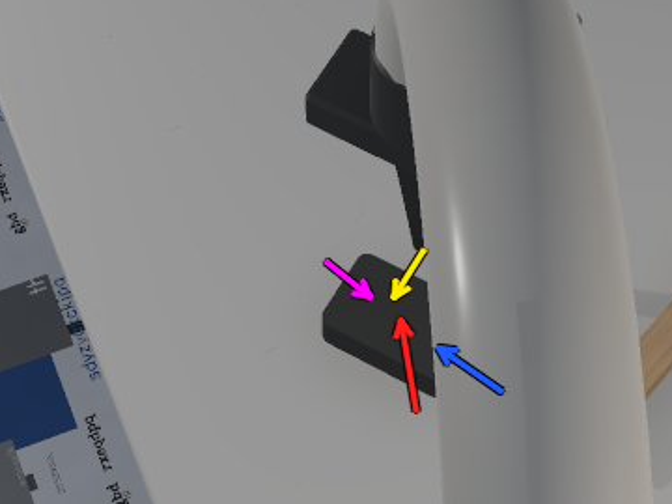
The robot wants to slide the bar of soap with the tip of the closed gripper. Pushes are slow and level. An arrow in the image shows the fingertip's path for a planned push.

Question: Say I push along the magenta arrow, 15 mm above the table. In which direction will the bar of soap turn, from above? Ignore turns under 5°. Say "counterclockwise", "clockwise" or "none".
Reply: none
